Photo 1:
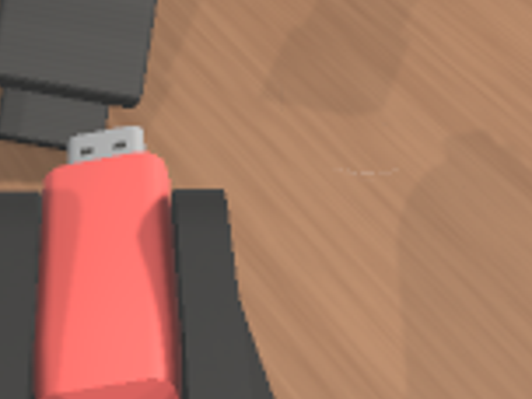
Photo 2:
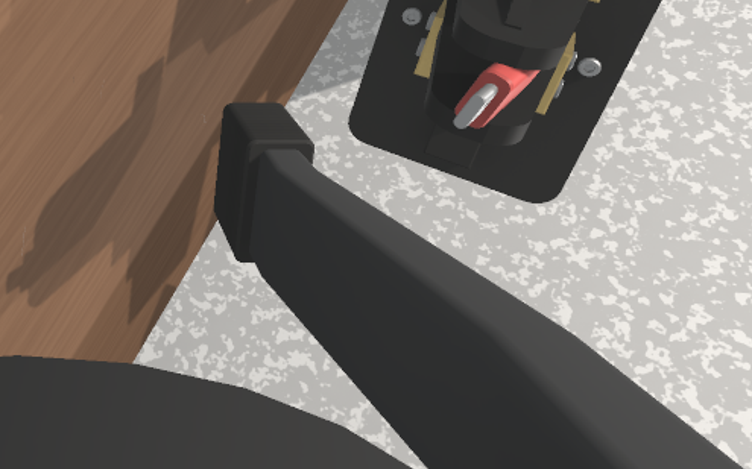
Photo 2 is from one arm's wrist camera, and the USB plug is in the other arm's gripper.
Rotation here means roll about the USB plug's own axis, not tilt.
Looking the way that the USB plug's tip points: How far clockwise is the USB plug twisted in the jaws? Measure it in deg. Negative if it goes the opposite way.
-12
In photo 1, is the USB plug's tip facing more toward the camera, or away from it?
away
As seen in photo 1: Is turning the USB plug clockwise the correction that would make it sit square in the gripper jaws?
yes
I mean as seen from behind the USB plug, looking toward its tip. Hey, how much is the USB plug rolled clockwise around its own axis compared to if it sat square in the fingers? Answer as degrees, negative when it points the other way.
-12
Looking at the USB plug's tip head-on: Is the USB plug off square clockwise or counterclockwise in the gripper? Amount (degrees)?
clockwise, 12 deg
